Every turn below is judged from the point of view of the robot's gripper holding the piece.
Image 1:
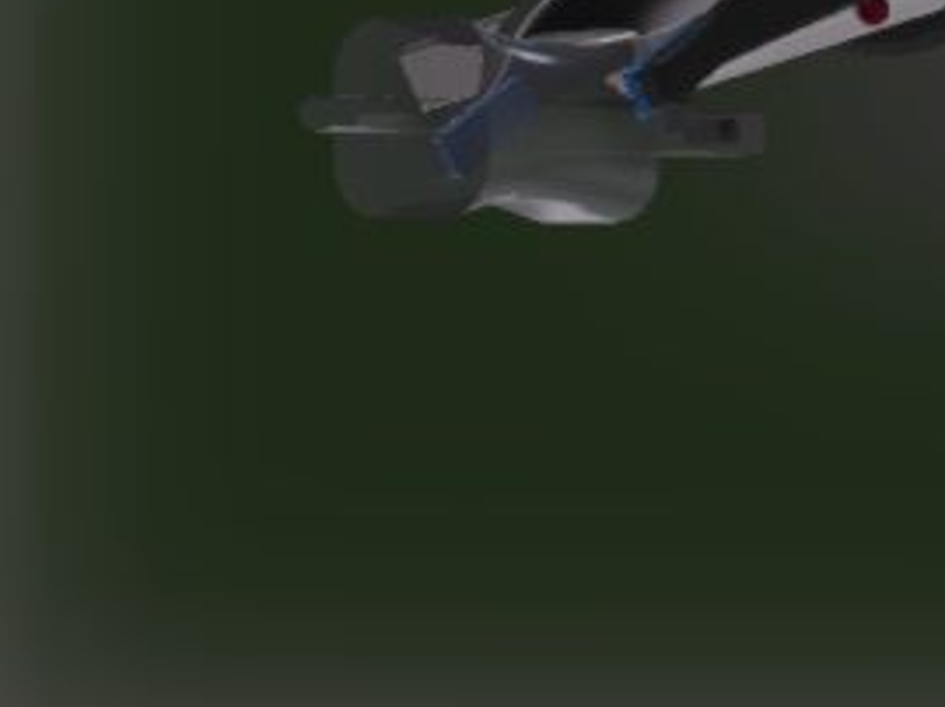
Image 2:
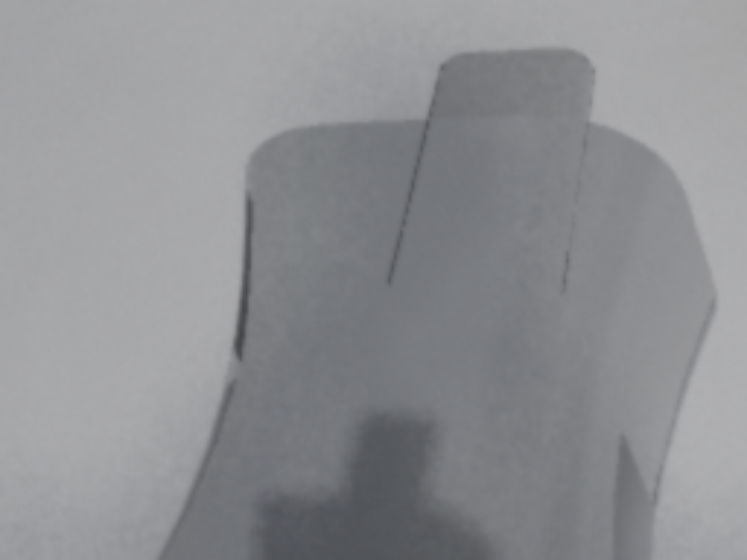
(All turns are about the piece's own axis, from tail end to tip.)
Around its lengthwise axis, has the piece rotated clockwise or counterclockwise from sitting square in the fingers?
counterclockwise
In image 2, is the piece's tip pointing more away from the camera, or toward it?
away
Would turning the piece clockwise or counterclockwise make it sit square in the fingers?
clockwise
